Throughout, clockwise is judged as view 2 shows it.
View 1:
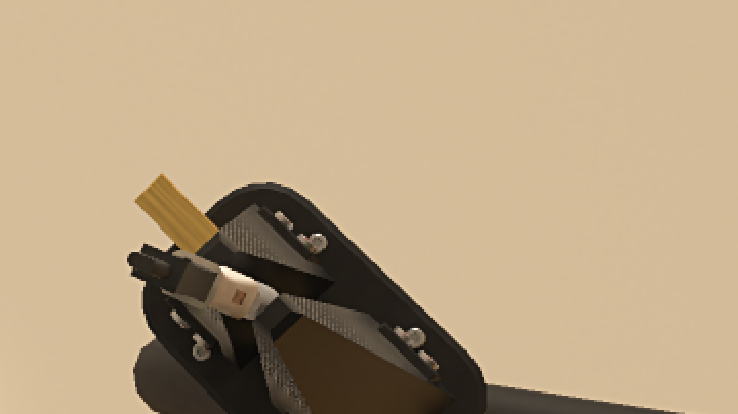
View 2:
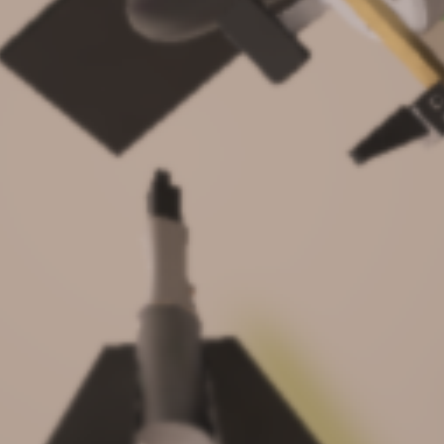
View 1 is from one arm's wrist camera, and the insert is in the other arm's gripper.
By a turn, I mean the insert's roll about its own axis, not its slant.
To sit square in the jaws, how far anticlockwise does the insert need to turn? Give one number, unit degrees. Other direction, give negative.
21
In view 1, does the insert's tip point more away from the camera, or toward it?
toward
